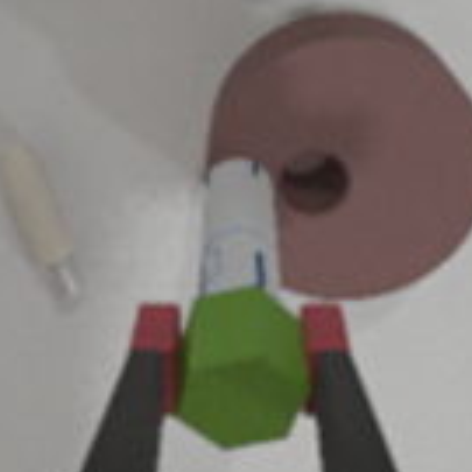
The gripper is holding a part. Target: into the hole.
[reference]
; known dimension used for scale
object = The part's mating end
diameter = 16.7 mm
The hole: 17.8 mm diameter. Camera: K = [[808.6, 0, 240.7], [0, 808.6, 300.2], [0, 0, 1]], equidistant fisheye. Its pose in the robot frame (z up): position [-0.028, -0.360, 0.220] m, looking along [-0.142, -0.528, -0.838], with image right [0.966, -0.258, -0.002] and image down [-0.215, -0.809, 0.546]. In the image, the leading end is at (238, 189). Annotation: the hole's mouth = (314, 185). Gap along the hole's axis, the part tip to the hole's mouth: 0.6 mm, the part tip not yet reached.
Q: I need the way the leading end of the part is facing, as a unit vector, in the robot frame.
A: [0.00, 0.06, -1.00]

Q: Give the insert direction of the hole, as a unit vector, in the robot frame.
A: [0.00, 0.00, -1.00]

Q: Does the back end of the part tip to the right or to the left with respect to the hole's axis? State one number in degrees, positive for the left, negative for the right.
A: 0

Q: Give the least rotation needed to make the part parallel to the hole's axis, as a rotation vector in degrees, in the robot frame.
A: [-3, 0, 0]

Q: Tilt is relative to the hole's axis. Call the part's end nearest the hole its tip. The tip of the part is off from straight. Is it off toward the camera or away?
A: toward

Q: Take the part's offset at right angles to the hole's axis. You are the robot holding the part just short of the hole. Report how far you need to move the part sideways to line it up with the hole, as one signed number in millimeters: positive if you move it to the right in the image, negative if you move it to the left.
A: +19 mm

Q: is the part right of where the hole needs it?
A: no
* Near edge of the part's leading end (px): (234, 159)
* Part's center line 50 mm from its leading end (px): (239, 310)
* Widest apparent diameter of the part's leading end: 67 px
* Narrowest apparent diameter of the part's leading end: 59 px
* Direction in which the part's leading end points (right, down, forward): [-0.01, -0.59, 0.81]
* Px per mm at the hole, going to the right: 4.0
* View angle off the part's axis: 28°
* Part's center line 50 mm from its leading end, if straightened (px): (236, 299)
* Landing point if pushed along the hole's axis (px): (238, 188)
